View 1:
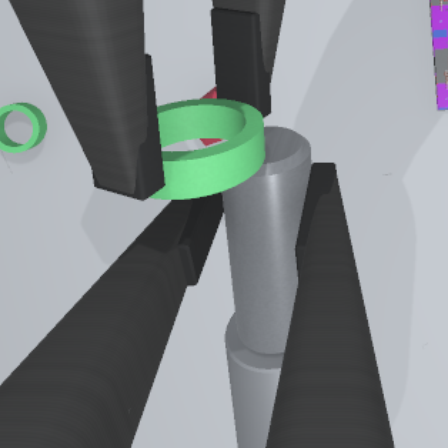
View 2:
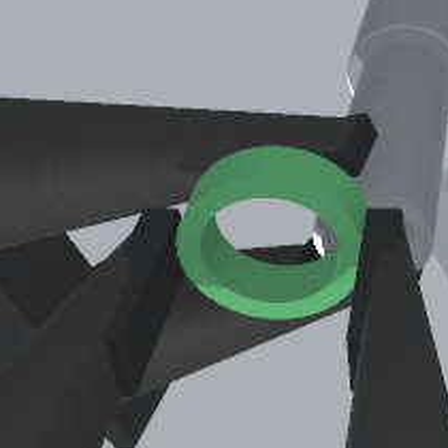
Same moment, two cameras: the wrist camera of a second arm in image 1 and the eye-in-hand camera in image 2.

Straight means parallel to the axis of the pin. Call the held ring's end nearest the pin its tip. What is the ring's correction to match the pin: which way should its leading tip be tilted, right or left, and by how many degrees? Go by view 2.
Right, 3 degrees
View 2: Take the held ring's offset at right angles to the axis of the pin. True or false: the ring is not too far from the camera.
True
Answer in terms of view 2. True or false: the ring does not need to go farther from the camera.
False
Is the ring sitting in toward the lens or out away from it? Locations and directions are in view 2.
in
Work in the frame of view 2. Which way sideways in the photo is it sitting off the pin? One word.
left
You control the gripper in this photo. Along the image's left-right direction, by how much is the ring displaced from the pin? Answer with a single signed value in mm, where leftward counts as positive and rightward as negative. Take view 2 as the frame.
+16.9 mm
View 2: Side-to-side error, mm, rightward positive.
-16.9 mm
